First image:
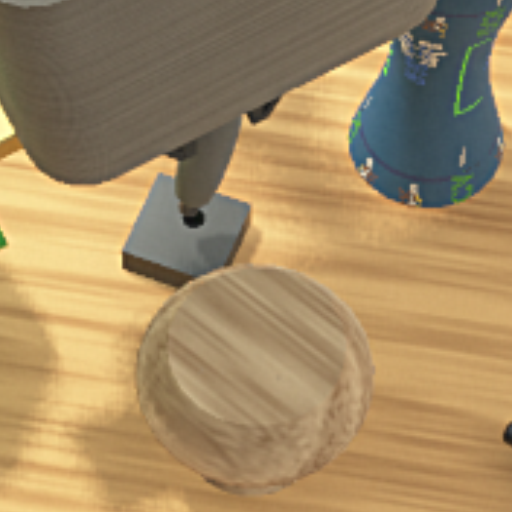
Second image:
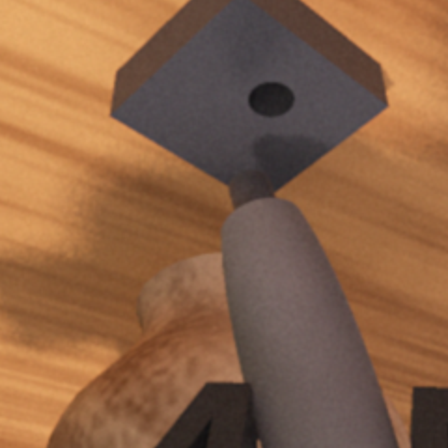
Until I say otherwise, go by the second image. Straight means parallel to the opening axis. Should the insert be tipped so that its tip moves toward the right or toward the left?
Its tip should move toward the right.

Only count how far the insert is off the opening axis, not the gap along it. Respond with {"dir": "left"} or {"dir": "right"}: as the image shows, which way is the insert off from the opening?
{"dir": "left"}

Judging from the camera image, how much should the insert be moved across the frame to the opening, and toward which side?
2.7 mm toward the right

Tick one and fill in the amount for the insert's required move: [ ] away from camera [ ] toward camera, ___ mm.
Toward camera, 3.0 mm

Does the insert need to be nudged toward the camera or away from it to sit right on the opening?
Toward it
